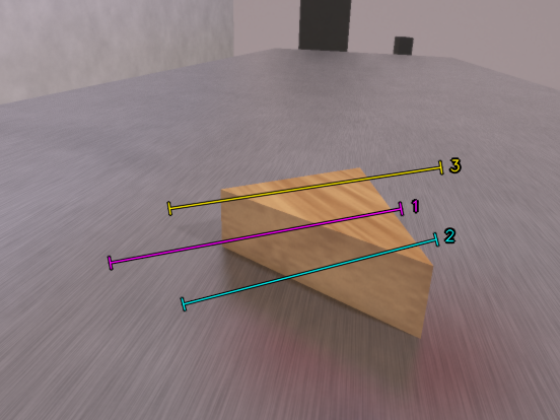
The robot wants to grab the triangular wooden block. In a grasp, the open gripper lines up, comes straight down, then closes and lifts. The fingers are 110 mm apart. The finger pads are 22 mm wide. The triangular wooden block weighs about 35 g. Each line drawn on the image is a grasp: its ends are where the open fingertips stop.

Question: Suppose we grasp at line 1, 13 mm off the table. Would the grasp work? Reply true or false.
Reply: true
